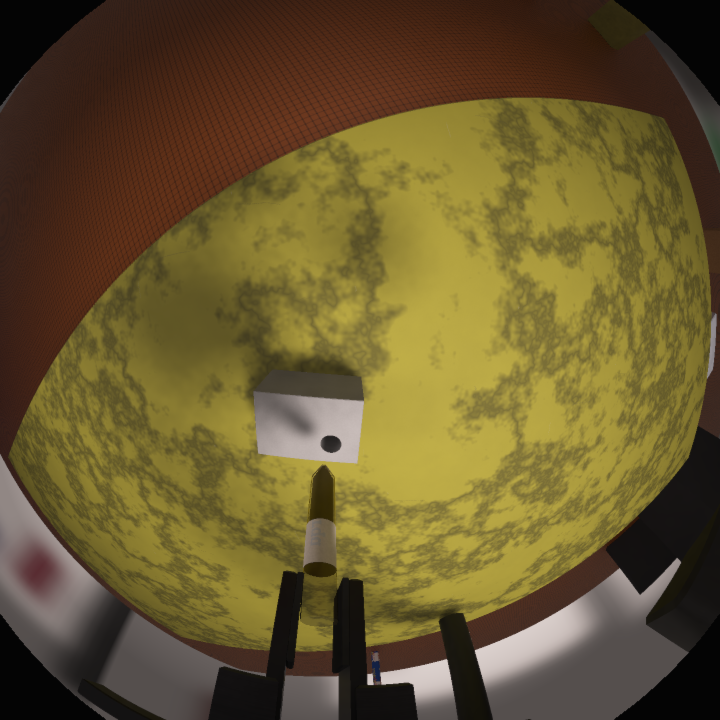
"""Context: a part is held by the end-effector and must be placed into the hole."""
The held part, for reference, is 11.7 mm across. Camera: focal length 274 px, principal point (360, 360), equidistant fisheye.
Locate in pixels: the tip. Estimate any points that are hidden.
(323, 466)

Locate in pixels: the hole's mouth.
(330, 444)

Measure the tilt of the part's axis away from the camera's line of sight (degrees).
38

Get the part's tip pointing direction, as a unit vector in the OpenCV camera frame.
[-0.08, -0.28, 0.96]

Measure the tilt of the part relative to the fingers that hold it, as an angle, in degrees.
4

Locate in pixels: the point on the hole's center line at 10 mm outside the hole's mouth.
(329, 453)

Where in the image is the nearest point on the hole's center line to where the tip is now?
(328, 467)

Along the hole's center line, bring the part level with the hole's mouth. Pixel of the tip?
(327, 442)

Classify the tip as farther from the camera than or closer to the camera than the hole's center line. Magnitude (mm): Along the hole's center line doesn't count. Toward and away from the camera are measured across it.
0.6 mm closer

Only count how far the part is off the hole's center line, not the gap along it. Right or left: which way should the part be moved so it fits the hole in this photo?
right

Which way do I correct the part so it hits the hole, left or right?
right

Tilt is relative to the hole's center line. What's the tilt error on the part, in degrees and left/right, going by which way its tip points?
3° left
